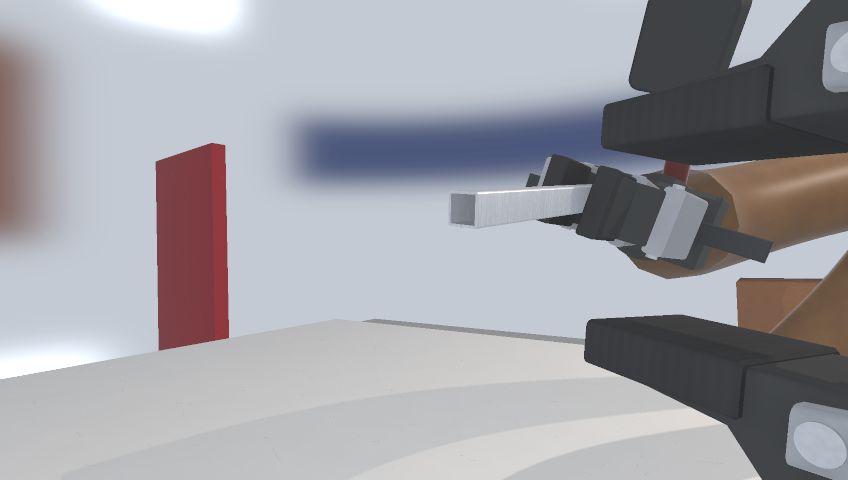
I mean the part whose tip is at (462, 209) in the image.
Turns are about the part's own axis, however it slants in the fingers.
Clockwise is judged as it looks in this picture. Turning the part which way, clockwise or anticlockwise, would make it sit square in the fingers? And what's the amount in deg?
13° clockwise

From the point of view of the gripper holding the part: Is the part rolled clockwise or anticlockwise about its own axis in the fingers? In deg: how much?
13° clockwise

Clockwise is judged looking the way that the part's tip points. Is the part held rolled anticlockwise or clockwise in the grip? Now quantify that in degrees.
13° clockwise

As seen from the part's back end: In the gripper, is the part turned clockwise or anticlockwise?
Clockwise
